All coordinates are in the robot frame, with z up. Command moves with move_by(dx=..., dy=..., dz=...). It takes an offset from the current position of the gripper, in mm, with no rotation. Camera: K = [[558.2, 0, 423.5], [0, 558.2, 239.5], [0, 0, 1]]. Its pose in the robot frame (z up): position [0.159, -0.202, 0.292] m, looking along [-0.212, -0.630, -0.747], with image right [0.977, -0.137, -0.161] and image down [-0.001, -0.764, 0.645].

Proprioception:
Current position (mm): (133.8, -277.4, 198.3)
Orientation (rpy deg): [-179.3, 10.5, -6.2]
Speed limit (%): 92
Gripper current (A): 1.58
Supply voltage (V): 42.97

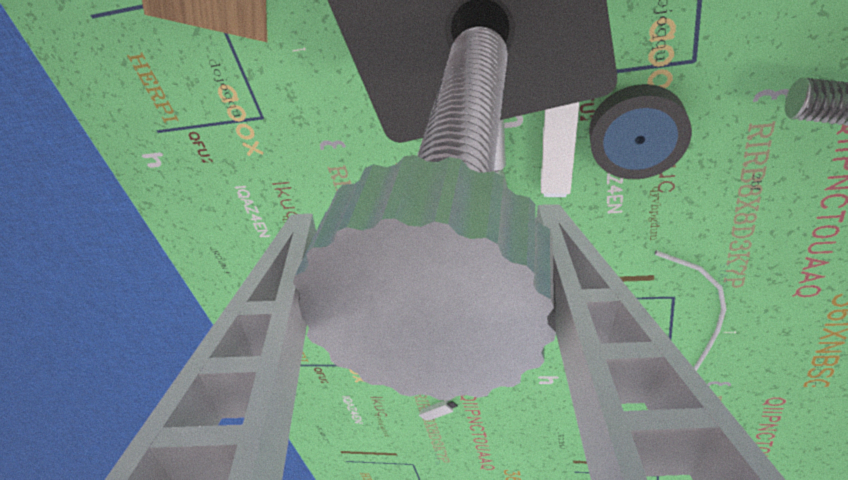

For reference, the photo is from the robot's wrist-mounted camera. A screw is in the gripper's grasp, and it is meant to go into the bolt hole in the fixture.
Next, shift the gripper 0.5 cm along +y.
move_by(dx=0.0, dy=5.0, dz=0.0)
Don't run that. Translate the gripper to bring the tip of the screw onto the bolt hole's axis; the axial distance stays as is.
move_by(dx=-0.5, dy=4.4, dz=0.0)
